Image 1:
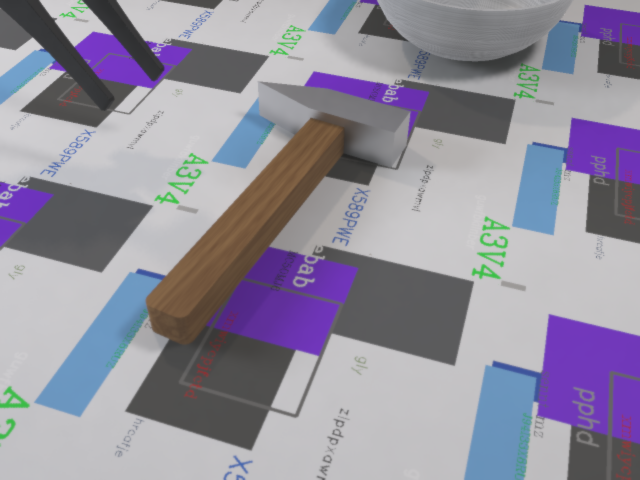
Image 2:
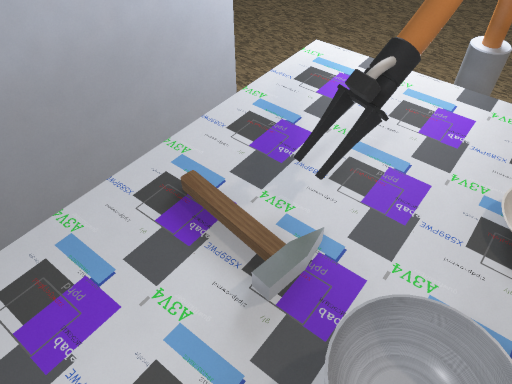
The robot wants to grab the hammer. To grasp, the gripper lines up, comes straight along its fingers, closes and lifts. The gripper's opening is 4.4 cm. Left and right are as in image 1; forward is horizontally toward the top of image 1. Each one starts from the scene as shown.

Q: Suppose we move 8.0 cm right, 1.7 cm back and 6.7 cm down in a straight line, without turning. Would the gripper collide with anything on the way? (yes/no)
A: yes

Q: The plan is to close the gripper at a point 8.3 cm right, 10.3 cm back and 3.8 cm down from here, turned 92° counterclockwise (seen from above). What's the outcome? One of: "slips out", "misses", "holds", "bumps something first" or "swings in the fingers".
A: swings in the fingers

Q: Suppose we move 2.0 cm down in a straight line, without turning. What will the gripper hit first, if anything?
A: Nothing

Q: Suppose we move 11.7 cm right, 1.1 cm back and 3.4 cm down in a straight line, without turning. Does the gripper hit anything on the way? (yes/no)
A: yes
